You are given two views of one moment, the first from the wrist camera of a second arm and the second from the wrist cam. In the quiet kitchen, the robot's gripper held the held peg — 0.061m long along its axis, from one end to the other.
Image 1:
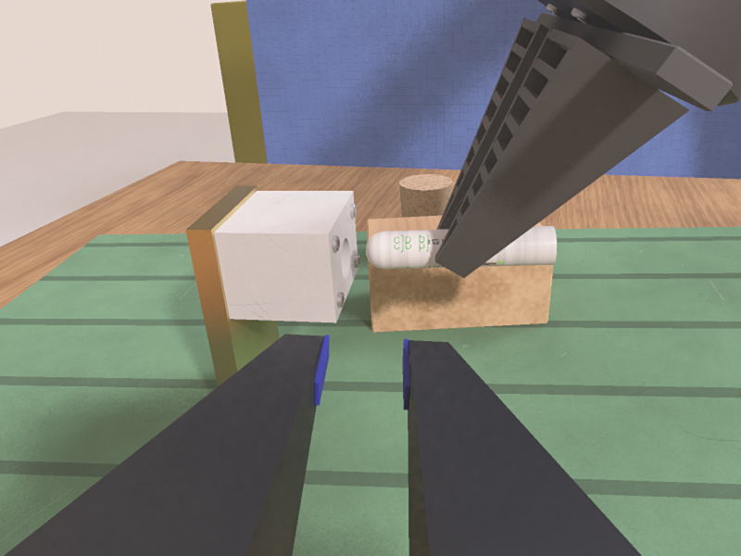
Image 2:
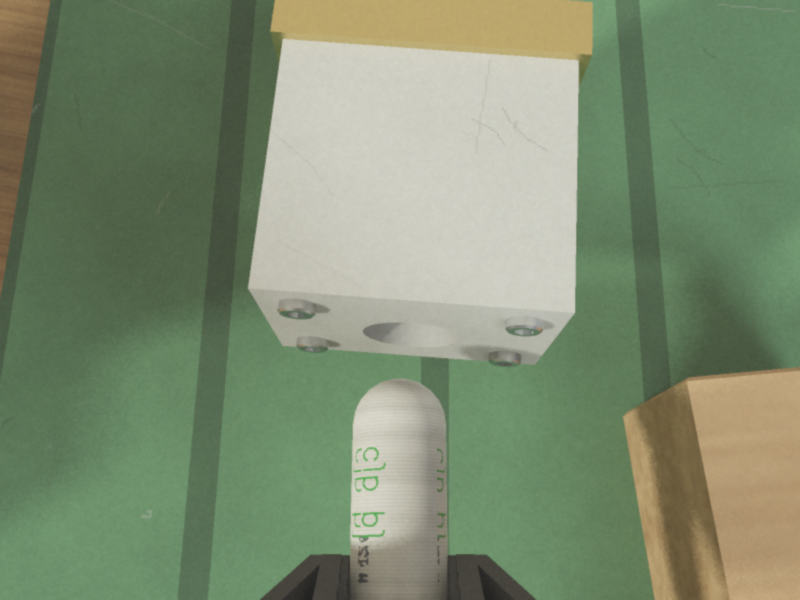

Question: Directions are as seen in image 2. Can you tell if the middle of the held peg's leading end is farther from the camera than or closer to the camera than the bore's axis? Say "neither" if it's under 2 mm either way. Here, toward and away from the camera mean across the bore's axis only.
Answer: closer
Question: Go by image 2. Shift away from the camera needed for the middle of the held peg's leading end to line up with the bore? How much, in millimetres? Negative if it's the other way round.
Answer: 4
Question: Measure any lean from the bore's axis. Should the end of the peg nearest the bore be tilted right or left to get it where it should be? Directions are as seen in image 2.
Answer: right
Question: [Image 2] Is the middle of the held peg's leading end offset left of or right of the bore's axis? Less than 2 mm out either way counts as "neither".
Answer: neither
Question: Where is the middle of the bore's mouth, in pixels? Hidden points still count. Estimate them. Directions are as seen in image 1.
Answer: [345, 258]
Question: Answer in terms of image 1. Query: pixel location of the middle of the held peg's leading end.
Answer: [366, 250]
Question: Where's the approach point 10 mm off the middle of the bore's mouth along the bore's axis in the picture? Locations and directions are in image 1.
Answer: [374, 259]
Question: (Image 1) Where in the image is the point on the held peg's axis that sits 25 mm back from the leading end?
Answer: [440, 248]
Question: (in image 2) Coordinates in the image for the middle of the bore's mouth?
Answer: [411, 335]
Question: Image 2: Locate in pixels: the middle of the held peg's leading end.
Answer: [399, 380]
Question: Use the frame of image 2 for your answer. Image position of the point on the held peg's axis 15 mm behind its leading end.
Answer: [399, 491]
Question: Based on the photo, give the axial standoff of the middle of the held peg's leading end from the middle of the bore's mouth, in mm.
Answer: 7
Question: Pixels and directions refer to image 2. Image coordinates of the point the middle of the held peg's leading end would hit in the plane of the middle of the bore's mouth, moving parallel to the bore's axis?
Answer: [403, 328]
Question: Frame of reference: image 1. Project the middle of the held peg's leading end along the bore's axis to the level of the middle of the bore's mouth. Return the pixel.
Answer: [344, 250]
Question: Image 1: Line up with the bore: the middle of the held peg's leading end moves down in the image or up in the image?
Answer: down
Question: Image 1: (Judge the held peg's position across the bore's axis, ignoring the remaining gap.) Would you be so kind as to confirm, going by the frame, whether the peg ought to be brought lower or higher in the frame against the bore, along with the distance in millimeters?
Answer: Lower, 3 mm
